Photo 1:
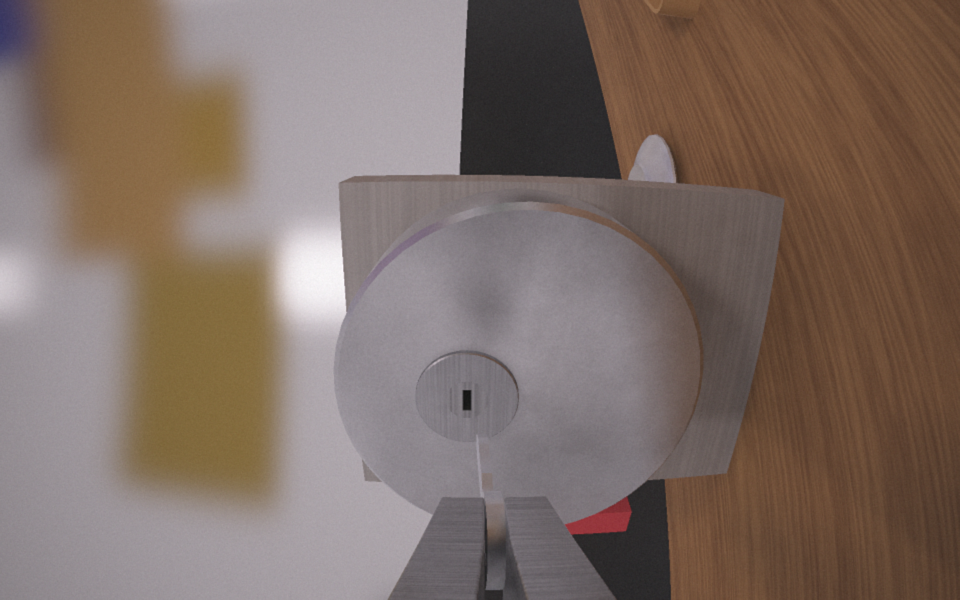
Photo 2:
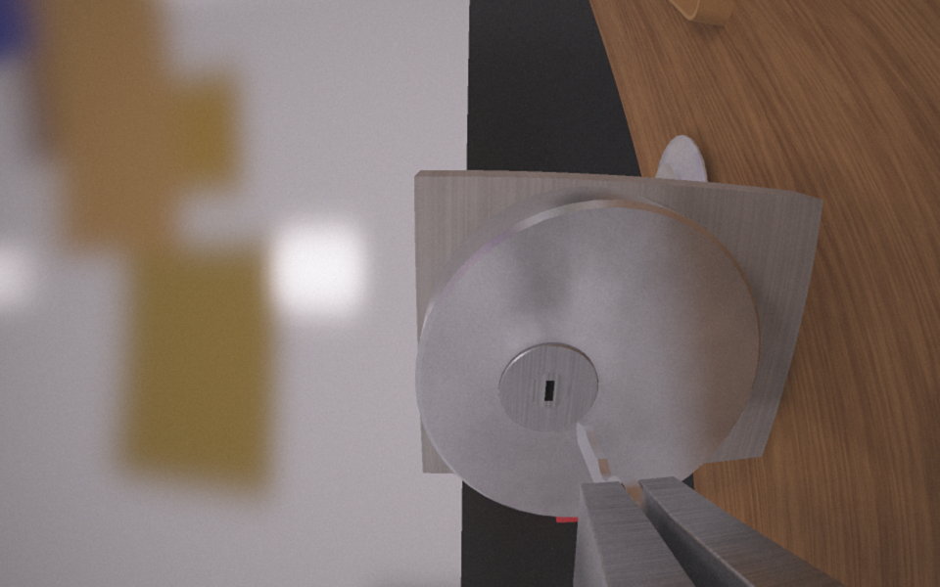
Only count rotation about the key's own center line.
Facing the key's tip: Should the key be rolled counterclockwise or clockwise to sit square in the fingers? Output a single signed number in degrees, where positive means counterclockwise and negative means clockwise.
-2
